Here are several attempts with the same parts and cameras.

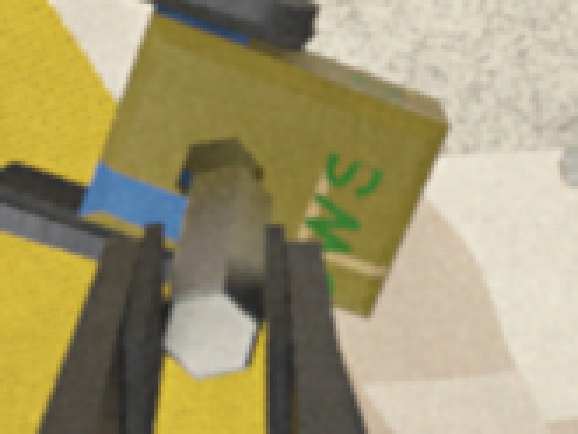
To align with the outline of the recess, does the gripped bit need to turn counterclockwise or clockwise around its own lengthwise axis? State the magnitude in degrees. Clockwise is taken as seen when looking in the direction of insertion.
6° clockwise

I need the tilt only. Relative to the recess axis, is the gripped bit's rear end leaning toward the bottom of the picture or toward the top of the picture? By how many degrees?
6° down

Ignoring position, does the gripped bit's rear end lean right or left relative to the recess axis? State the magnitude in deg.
2° left

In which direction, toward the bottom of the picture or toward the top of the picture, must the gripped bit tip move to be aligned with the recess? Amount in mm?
1.3 mm down

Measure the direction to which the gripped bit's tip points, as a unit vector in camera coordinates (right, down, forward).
[0.02, -0.43, 0.90]

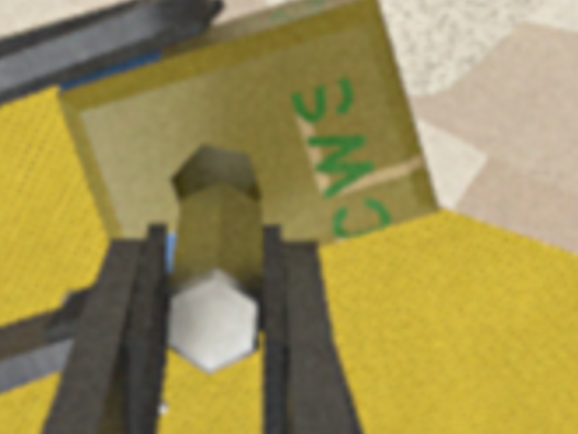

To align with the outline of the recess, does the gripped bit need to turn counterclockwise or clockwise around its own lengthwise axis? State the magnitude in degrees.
22° counterclockwise

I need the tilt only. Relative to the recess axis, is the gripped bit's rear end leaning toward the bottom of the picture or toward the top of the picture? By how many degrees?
0°

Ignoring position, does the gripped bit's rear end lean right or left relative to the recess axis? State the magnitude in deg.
0°

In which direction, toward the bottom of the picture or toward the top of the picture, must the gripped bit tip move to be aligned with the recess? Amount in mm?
2.0 mm up

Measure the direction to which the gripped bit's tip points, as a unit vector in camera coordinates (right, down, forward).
[-0.01, -0.33, 0.94]

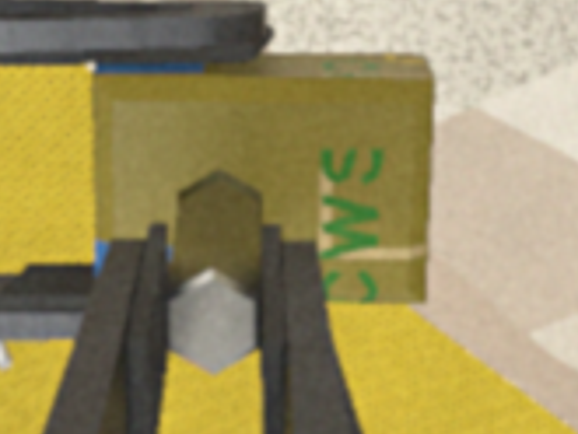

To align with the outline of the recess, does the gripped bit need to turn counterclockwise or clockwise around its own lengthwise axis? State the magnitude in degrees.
0°

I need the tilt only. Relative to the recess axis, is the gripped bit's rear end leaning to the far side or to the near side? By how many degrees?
0°

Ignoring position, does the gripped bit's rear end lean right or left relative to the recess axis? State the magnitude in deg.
0°

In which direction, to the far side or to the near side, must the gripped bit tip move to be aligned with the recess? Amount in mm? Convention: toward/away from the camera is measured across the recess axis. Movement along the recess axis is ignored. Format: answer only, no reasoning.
0.0 mm

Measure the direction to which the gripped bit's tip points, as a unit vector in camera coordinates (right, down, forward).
[-0.01, -0.34, 0.94]
